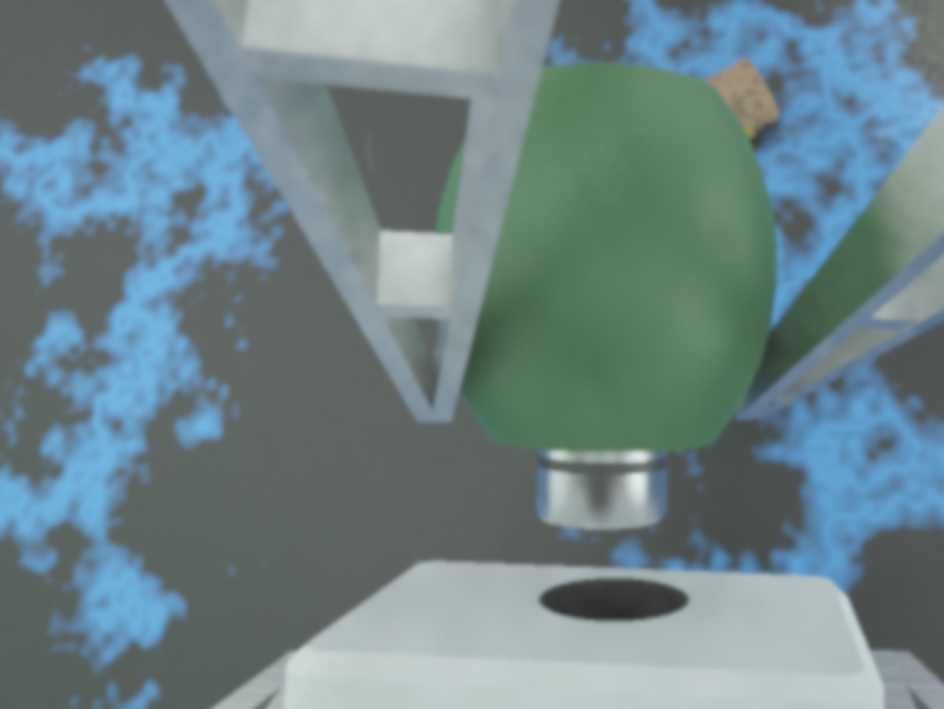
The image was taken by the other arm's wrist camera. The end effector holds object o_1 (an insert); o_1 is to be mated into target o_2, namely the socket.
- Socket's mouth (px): (614, 597)
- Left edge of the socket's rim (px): (543, 597)
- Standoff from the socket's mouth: 7.6 mm
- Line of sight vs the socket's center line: 73.9°
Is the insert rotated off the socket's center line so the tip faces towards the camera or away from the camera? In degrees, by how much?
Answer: 0.0°
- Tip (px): (601, 515)
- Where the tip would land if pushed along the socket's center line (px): (599, 595)
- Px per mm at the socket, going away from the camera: 3.1
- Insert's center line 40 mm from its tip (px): (612, 110)
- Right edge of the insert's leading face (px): (662, 516)
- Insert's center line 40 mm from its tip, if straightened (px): (612, 110)
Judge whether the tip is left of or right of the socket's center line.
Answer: Left
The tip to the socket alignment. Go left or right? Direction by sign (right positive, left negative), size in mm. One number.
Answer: 1.4
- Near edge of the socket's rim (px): (614, 620)
